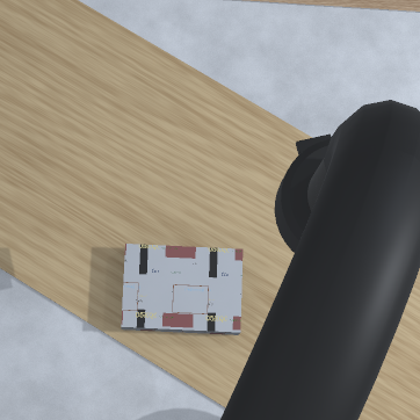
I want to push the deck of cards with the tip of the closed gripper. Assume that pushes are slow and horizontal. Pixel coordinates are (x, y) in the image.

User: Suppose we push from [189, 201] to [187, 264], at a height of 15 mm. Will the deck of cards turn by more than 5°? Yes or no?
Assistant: No
